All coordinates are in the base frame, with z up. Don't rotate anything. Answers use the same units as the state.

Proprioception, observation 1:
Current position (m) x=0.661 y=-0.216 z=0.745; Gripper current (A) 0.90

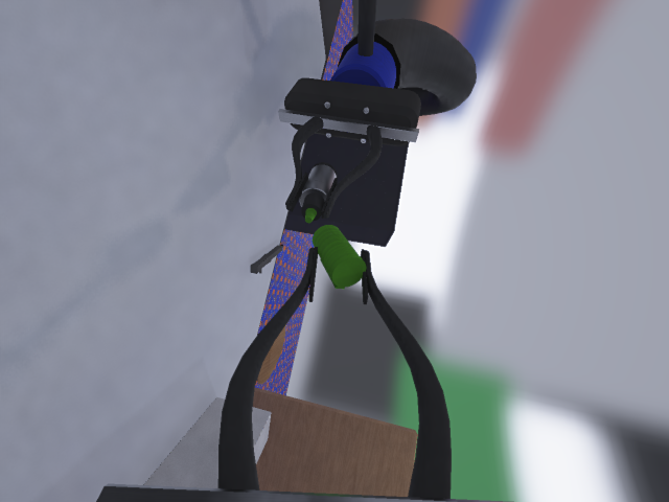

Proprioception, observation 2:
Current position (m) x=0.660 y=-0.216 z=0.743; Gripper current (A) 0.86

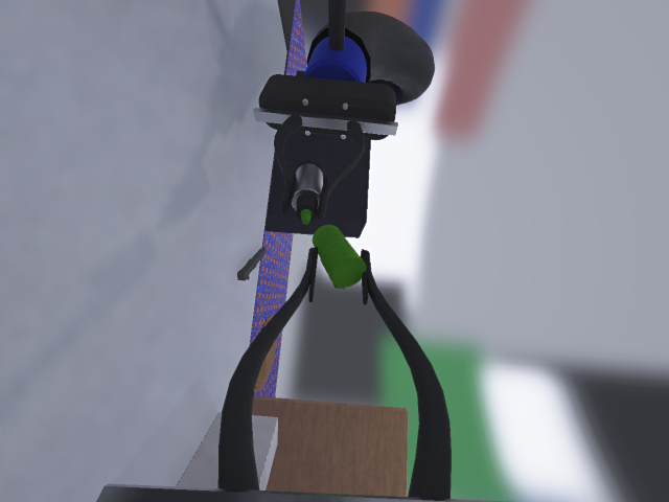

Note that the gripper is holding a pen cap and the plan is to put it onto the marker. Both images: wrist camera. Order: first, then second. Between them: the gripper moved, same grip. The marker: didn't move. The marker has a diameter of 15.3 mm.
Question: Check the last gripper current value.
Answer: 0.86 A

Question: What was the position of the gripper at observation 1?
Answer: x=0.661 y=-0.216 z=0.745

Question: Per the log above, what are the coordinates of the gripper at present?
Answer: x=0.660 y=-0.216 z=0.743
